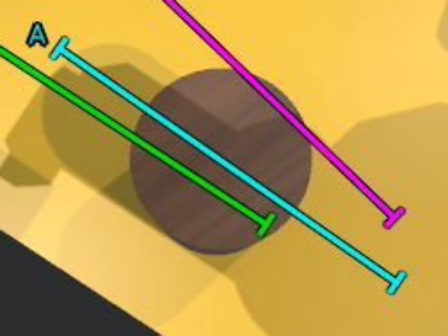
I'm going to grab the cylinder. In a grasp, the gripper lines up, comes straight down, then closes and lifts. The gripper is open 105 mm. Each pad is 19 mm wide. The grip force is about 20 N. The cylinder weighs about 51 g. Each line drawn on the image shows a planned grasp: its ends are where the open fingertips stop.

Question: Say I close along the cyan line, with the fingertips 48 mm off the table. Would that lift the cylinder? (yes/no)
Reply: yes
